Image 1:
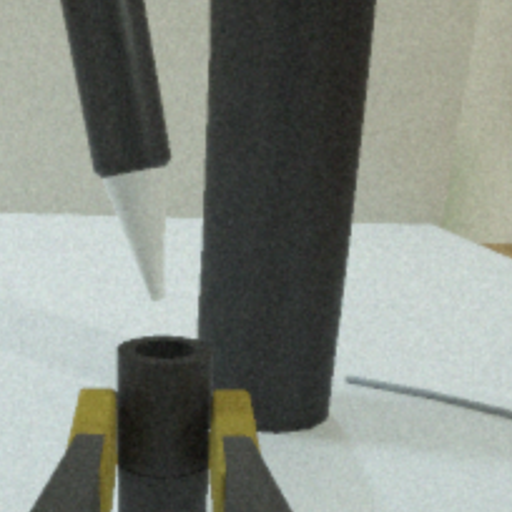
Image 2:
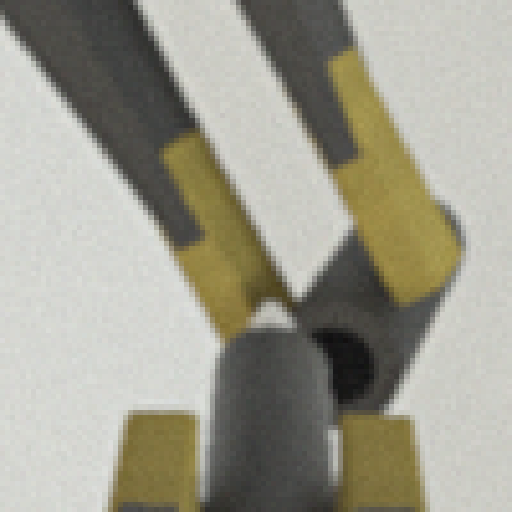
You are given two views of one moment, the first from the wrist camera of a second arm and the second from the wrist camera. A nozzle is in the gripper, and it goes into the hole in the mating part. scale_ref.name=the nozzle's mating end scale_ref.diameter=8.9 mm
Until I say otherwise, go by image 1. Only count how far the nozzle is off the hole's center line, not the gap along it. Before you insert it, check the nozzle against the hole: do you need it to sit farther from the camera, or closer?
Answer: Farther
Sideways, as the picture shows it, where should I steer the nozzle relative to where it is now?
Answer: Further right
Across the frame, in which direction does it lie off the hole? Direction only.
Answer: left
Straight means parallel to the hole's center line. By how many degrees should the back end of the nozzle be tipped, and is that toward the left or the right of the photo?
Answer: 11°, toward the right.
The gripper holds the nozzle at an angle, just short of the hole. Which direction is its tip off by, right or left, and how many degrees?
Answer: Right, 11 degrees
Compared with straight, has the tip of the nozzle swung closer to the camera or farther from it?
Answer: closer
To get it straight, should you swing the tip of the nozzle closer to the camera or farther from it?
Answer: farther
